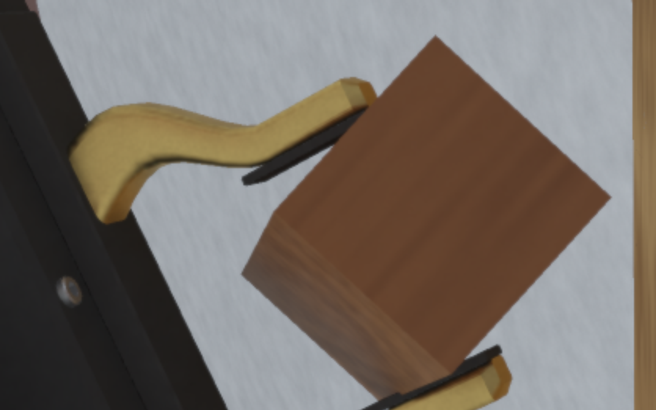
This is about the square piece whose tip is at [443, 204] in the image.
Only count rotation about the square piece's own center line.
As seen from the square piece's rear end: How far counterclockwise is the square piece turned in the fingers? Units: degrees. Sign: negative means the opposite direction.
-22

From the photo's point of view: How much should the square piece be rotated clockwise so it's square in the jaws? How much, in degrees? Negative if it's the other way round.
+22

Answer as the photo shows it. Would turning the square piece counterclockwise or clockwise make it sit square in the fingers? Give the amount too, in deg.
22° clockwise

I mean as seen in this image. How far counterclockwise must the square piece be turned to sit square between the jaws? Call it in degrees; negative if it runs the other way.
-22
